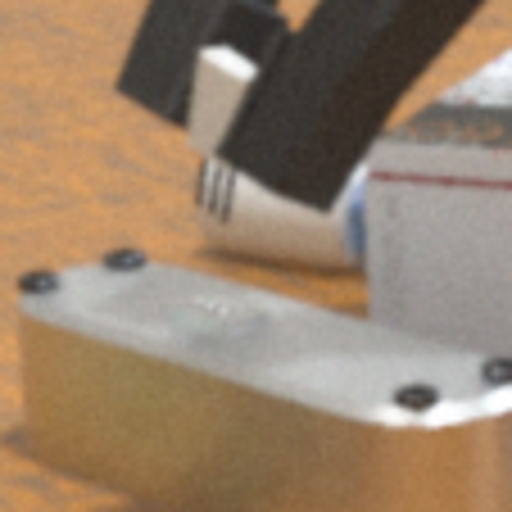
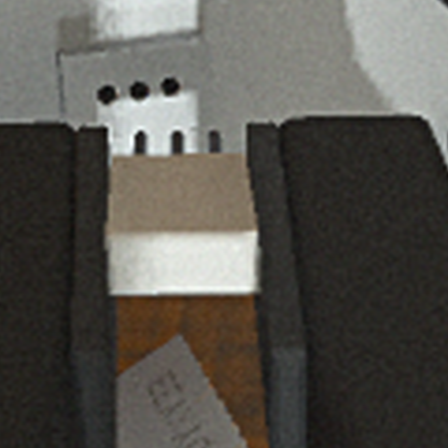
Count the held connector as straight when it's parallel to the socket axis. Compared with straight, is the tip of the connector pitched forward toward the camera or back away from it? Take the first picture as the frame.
The tip is pitched back away from the camera.
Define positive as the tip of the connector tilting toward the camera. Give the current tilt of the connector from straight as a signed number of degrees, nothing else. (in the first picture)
-9
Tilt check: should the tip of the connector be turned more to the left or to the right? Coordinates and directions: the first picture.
right
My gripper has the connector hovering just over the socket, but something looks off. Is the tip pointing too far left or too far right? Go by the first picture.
Too far left.
